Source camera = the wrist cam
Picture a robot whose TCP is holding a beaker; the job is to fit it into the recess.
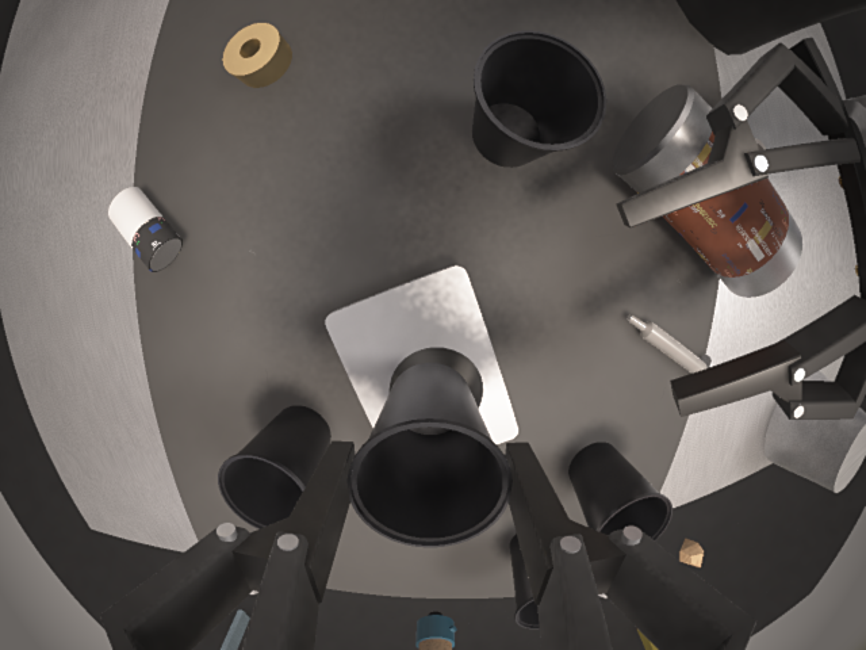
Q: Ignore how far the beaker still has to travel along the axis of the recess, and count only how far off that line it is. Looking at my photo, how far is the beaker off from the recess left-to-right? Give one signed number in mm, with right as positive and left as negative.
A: -3 mm
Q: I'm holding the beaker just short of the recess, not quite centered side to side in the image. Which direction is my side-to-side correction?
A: Rightward.
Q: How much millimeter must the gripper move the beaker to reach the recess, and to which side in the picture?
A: 3 mm to the right
